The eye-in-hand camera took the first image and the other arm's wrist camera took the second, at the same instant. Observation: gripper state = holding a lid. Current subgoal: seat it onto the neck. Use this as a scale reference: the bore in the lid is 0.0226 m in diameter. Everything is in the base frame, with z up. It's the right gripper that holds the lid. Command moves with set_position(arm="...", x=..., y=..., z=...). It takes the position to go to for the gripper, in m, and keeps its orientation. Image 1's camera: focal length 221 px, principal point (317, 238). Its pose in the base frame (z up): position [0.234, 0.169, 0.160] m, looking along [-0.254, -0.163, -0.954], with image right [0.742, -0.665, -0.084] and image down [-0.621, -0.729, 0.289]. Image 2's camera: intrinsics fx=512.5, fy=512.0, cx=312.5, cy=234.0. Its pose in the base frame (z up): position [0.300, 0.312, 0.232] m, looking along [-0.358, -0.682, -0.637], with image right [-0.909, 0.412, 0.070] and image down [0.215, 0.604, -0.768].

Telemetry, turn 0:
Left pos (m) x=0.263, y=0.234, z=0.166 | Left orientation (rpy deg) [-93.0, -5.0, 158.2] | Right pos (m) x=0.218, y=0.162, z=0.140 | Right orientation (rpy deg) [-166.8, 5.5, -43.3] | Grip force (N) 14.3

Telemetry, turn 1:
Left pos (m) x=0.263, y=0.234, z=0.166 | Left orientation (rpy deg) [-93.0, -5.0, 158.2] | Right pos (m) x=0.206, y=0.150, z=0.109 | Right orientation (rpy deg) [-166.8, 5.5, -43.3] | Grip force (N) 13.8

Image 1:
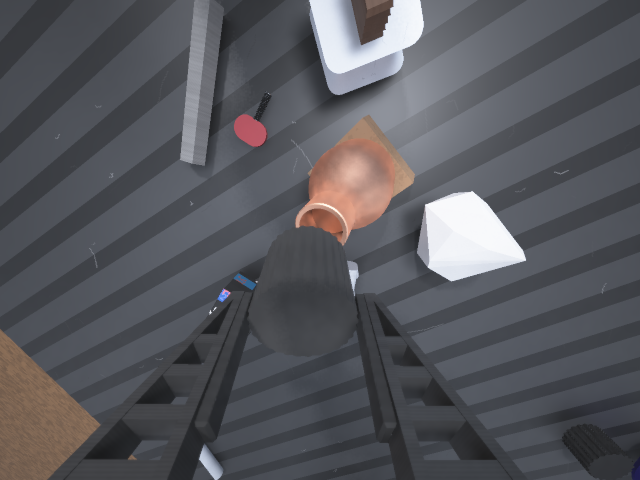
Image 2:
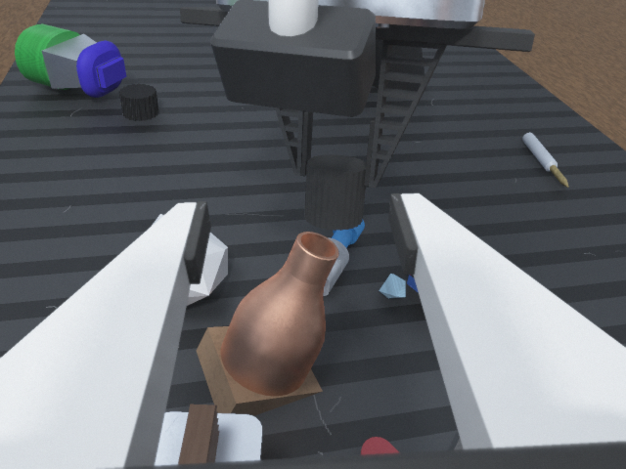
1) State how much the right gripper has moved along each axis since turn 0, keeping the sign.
x=-0.012, y=-0.012, z=-0.031
